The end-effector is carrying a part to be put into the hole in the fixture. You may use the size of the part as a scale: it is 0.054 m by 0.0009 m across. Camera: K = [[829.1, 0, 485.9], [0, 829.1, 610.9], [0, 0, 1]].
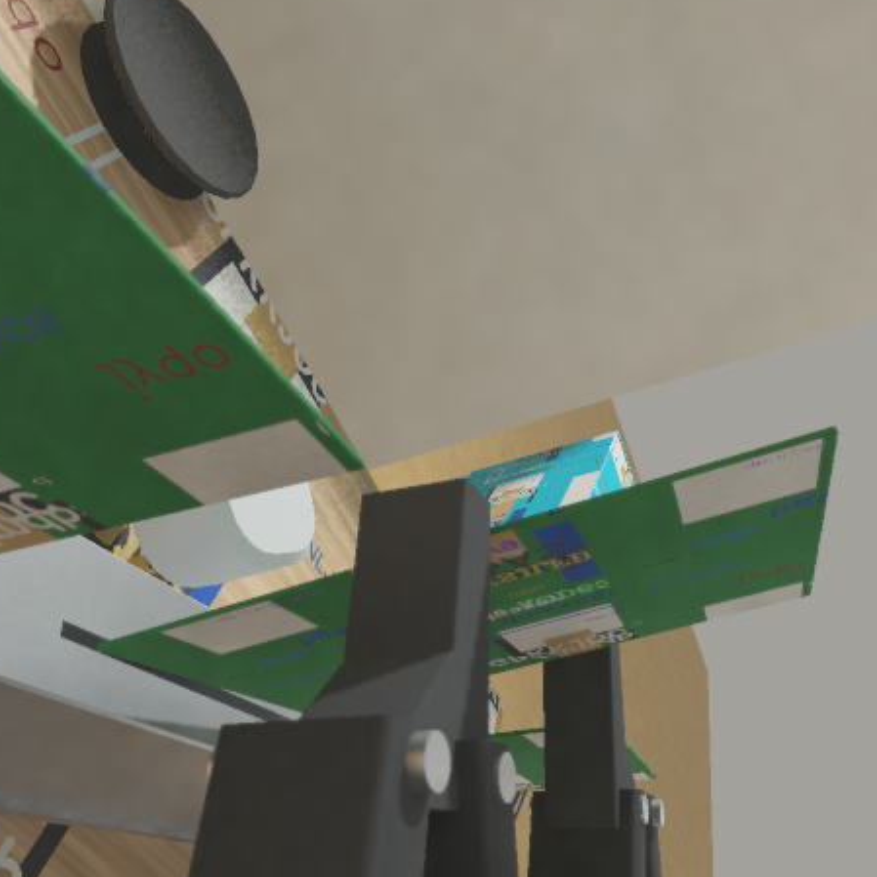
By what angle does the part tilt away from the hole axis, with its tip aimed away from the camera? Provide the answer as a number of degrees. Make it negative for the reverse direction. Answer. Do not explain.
-4

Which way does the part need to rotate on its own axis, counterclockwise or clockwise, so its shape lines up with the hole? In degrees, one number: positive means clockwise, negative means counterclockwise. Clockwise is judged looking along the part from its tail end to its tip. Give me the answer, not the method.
6

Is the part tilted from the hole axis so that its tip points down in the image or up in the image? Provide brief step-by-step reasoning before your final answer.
Tip at (228, 688)
50 mm back along its center line: (546, 603)
If it were straight, that would be at (548, 640)
The difference has a component of 37.4 px up in the image
At about 7.49 px/mm, that's 37.4 / 7.49 = 5.0 mm
Its tail end leans asin(5.0 / 50) = 6° that way, so its tip points down in the image
Answer: Down

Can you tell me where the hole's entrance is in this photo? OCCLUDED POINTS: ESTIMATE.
(205, 689)

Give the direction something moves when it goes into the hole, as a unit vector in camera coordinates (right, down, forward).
[-0.94, 0.16, 0.31]

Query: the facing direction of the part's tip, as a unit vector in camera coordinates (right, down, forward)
[-0.94, 0.25, 0.24]

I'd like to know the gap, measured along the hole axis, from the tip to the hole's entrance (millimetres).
4.3 mm

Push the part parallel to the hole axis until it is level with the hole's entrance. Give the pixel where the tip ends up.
(205, 692)
